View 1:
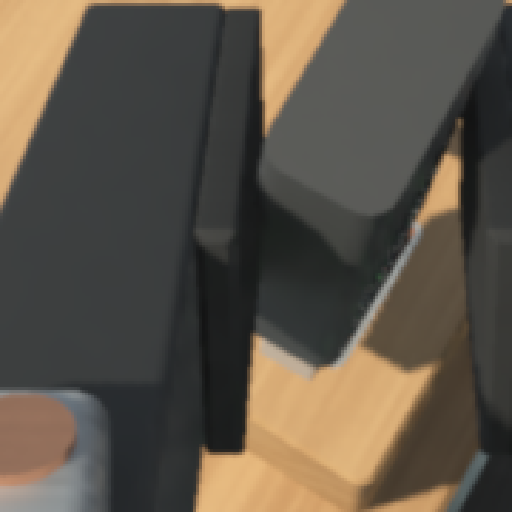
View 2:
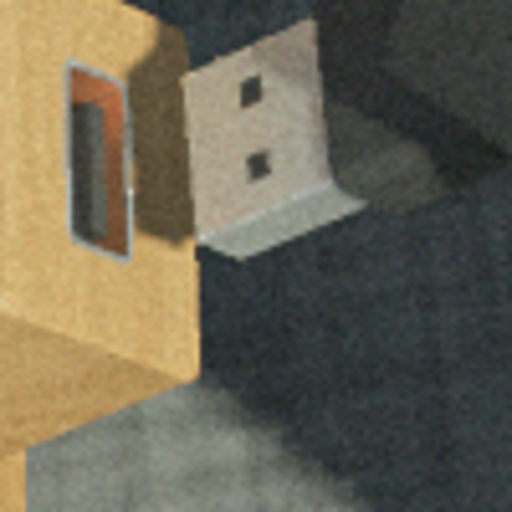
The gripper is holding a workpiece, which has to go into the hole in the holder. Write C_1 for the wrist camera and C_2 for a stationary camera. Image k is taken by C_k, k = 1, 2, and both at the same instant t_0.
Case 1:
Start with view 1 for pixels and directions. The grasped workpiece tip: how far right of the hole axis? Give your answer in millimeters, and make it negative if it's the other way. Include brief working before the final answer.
Tip at [324, 296], hole at [349, 278]
Gap along the axis ≈ 9.9 mm
Pushed straight in, it lands at [323, 323]
Its miss has a component of 26.3 px left
Scale that way ≈ 12.64 px/mm
Offset = 26.3 / 12.64 = 2.1 mm
=> -2.1

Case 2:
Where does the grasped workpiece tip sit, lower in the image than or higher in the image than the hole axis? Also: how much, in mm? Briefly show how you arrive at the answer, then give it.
Tip at [324, 296], hole at [349, 278]
Gap along the axis ≈ 9.9 mm
Pushed straight in, it lands at [323, 323]
Its miss has a component of 44.5 px down in the image
Scale that way ≈ 12.61 px/mm
Offset = 44.5 / 12.61 = 3.5 mm
=> 3.5 mm lower

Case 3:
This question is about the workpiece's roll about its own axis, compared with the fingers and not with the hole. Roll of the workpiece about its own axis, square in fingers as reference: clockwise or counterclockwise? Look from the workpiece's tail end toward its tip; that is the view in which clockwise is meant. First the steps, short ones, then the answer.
Across its tip, its midline runs from [298, 281] to [351, 311]
Square in the fingers, that would run from [294, 295] to [355, 296]
So it's rolled about 29° clockwise
=> Clockwise

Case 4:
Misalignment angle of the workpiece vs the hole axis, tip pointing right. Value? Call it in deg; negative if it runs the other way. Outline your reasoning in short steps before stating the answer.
Tip at [324, 296]
50 mm back along its center line: [386, 73]
If it were straight, that would be at [334, 74]
The difference has a component of 51.8 px right
At about 20.53 px/mm, that's 51.8 / 20.53 = 2.5 mm
Its tail end leans asin(2.5 / 50) = 3° that way, so its tip points left
=> -3
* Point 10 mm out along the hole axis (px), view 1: [352, 248]
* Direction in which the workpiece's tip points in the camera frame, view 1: [-0.08, 0.40, 0.91]
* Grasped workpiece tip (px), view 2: [209, 168]
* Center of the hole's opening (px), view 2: [97, 161]
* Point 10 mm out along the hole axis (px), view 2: [208, 111]
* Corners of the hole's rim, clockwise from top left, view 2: [67, 63], [123, 88], [128, 260], [71, 237]
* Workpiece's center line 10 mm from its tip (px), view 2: [329, 115]
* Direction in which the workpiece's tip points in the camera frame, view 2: [-0.82, 0.34, 0.46]
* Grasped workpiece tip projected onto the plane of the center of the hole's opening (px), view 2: [99, 217]

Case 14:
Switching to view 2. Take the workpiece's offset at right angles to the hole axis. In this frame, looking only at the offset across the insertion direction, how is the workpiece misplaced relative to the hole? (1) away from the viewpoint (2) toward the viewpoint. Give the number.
2

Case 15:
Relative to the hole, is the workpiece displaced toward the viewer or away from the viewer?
Toward the viewer

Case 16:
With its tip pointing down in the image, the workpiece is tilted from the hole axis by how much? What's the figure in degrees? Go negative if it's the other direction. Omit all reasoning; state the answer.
0
